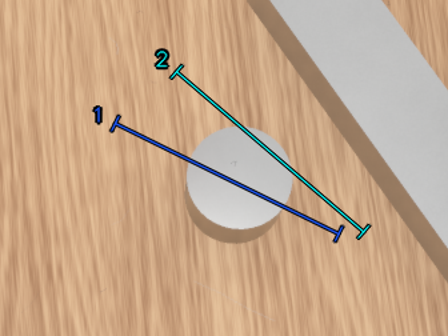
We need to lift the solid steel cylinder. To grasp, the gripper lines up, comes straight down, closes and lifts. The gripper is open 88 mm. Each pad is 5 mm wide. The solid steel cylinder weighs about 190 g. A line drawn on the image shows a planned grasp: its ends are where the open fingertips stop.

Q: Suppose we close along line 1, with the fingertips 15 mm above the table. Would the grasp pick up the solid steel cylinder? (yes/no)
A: yes
